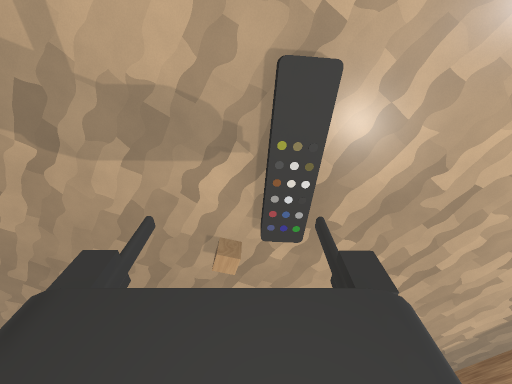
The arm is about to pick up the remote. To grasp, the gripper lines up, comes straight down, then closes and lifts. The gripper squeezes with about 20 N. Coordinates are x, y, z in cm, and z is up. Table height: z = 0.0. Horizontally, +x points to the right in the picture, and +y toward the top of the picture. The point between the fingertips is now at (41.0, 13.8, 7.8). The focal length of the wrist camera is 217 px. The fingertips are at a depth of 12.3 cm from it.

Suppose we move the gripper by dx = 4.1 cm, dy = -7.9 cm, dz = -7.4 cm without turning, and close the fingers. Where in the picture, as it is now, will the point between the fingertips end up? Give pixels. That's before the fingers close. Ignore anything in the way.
(283, 236)

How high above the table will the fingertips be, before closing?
0.4 cm

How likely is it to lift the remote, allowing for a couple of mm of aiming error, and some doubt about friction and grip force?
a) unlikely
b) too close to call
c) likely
a

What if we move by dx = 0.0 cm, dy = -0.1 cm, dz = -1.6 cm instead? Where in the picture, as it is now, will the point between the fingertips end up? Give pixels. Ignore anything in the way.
(237, 207)

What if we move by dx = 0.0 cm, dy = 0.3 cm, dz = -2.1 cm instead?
(237, 196)

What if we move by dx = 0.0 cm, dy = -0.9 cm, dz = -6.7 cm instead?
(241, 180)
